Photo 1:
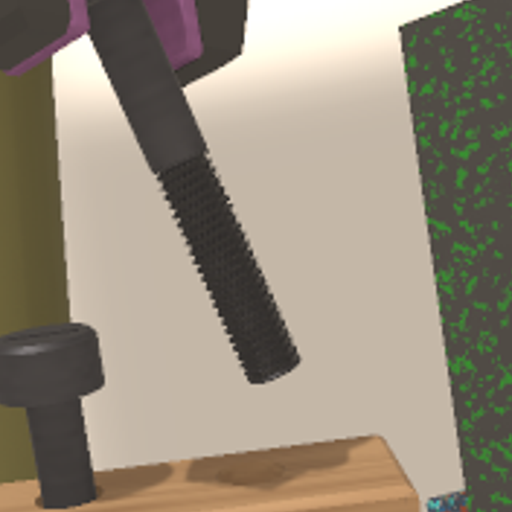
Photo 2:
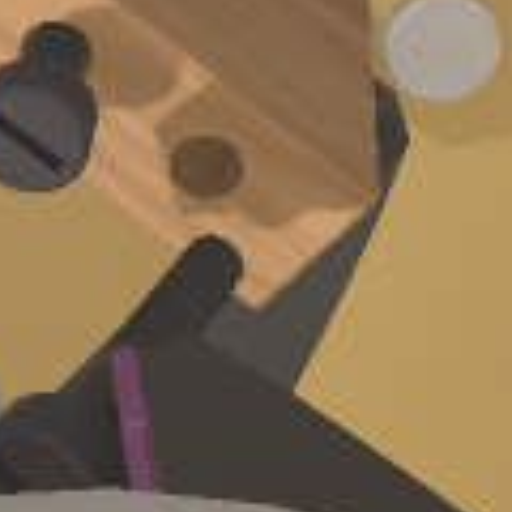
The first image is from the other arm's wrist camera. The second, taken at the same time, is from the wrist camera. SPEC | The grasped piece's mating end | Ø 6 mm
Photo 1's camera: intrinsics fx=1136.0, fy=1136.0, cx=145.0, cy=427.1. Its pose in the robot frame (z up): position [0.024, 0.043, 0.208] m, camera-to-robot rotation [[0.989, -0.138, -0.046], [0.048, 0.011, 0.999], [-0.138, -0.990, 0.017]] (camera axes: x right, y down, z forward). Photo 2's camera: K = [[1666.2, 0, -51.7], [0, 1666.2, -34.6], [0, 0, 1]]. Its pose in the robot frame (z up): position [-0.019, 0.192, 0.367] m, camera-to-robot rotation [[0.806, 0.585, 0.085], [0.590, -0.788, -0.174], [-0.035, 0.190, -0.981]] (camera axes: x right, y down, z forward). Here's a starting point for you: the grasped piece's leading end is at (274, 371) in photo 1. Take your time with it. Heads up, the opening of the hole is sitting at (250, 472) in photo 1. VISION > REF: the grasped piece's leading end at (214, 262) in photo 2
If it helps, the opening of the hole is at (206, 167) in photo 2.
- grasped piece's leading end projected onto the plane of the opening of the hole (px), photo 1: (287, 474)
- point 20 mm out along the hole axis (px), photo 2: (191, 281)
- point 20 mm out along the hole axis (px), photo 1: (226, 284)

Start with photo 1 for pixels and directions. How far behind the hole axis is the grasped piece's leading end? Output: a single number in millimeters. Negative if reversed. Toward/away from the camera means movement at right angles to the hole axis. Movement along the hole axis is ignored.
-1.9

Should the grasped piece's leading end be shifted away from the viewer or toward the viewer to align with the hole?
away

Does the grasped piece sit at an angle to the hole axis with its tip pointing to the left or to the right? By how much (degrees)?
right, 17°

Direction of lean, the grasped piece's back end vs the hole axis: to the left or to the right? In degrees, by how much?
left, 17°
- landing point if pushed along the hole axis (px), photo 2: (221, 201)
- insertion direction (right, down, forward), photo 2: [0.20, -0.41, 0.89]
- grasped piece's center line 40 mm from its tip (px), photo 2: (54, 469)
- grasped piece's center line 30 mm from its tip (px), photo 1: (147, 88)
